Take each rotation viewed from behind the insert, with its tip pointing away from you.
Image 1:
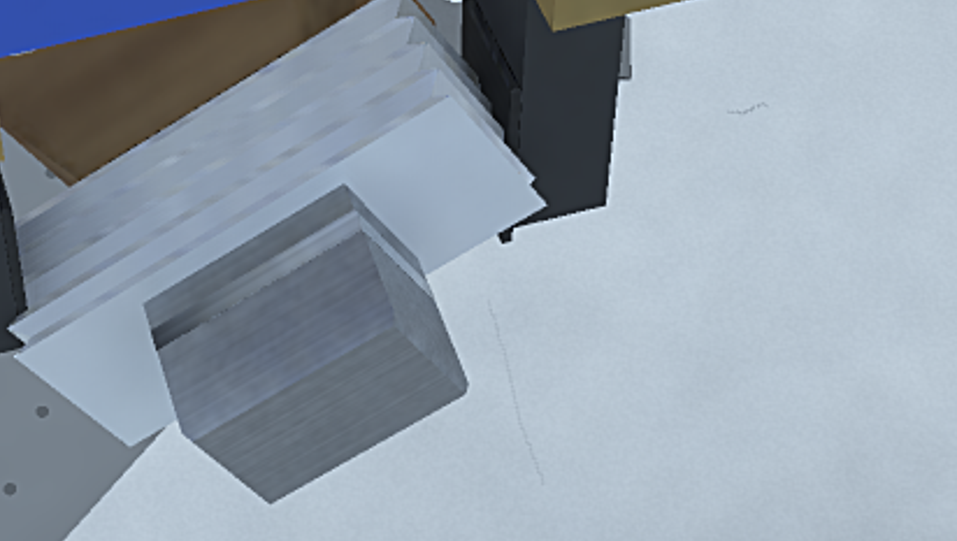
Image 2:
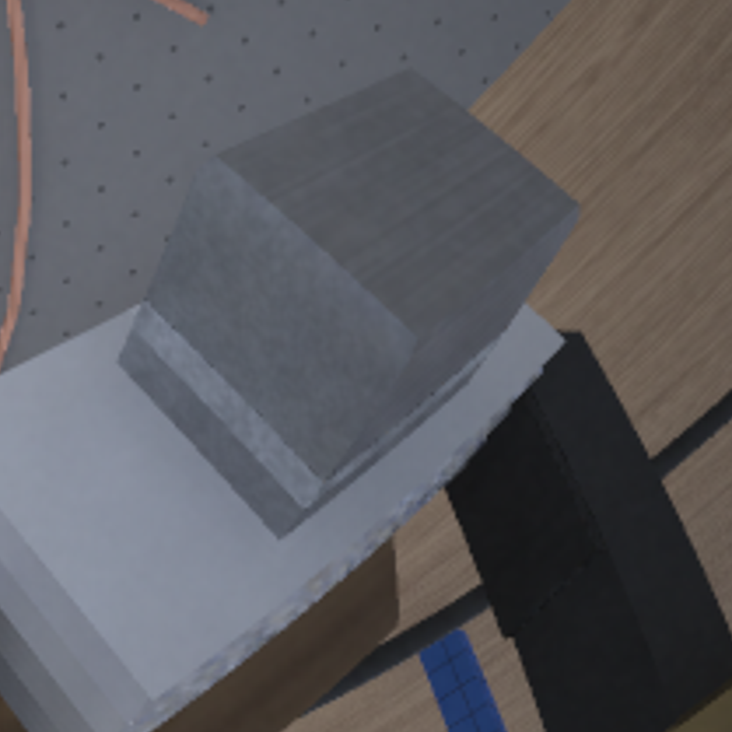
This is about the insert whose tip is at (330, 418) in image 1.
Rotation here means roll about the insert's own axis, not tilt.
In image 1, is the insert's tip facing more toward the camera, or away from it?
Toward
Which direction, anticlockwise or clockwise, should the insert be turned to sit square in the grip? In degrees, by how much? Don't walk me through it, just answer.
Anticlockwise, 29°
